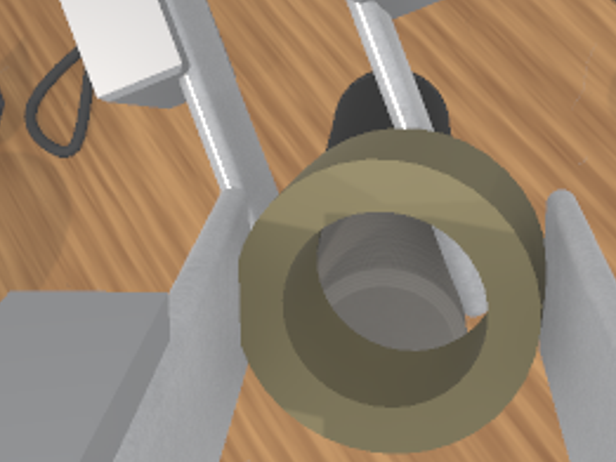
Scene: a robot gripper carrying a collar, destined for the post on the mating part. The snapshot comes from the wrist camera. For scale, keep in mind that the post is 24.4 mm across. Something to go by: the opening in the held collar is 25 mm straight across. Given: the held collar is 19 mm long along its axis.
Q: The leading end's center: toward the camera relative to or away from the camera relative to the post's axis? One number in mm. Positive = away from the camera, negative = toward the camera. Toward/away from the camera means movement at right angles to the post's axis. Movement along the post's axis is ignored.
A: -15.2

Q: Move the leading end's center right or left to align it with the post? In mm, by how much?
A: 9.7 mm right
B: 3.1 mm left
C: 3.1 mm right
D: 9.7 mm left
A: B

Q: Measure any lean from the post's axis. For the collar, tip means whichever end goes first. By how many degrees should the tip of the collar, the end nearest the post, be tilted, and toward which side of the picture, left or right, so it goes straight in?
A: 9° to the left

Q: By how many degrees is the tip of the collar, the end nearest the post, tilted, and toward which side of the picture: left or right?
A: 9° to the right

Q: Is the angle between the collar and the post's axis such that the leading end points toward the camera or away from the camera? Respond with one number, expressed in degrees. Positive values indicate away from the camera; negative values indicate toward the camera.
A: 1

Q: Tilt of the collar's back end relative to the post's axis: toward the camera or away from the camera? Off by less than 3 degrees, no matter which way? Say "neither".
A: neither

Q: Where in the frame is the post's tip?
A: (383, 354)

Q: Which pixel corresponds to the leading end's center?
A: (407, 264)

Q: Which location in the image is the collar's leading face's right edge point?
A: (547, 272)

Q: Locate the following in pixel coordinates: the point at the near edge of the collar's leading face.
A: (409, 127)

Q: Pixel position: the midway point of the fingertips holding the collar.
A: (396, 273)

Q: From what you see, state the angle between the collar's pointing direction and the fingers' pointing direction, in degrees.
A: 9 degrees

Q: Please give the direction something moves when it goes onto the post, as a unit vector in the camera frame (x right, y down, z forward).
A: [0.00, -0.29, 0.96]

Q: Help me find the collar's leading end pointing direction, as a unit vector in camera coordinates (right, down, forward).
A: [0.16, -0.28, 0.95]

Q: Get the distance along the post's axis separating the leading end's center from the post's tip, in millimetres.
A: 5.0 mm

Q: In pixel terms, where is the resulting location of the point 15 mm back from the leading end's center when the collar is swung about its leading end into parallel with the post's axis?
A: (408, 303)

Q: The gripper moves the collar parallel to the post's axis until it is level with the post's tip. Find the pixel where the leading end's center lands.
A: (407, 252)
